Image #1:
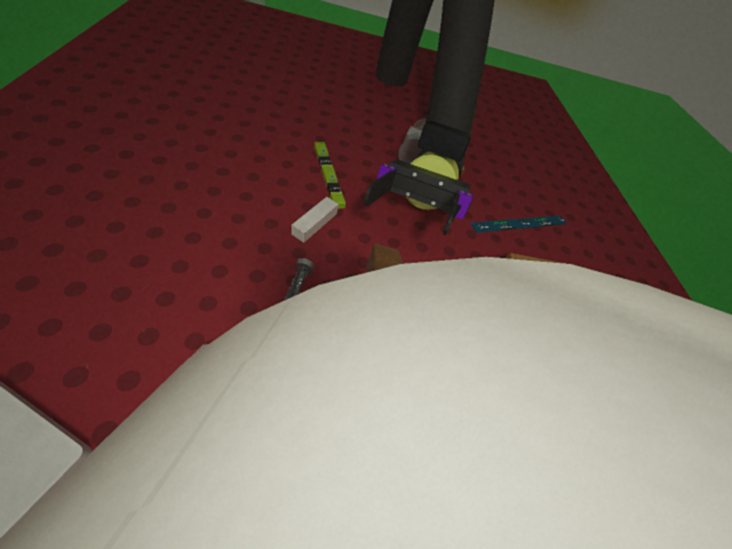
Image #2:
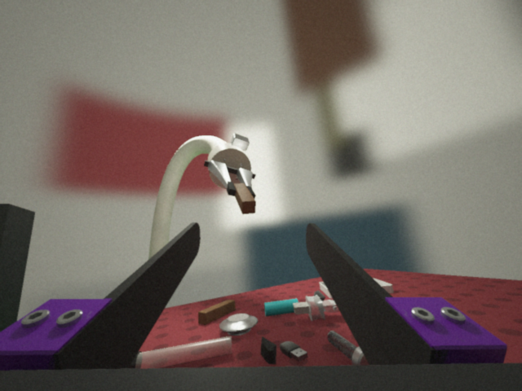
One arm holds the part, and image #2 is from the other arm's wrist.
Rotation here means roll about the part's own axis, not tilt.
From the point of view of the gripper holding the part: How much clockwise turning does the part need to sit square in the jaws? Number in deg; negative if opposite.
-17

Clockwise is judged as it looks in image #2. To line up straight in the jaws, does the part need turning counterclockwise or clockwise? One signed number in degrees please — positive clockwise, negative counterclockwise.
17

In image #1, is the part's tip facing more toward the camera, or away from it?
away
